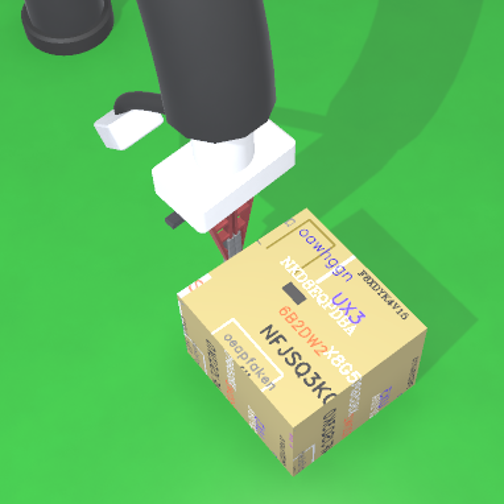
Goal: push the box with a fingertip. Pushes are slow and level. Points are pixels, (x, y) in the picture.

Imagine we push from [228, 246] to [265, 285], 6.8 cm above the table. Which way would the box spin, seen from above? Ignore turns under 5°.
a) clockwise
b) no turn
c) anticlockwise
b
